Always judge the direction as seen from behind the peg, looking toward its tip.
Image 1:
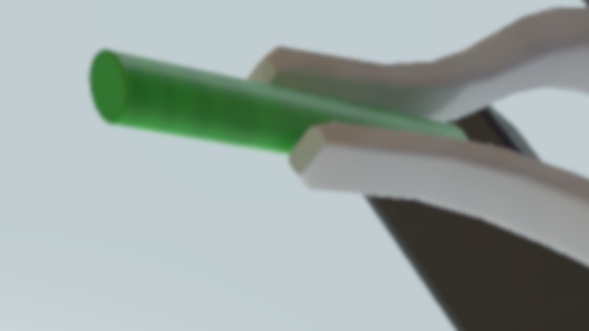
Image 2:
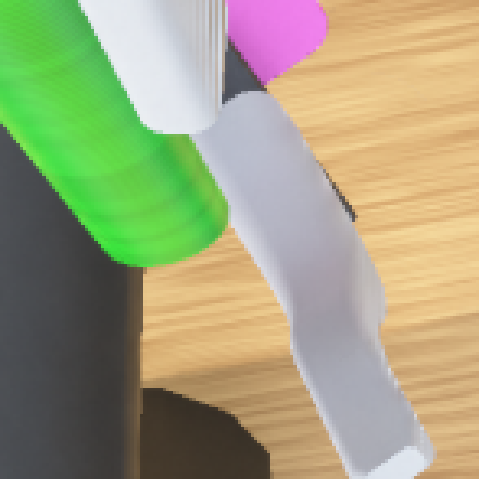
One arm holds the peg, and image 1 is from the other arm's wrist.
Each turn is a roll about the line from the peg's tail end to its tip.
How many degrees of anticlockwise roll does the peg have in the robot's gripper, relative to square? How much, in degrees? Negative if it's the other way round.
+17
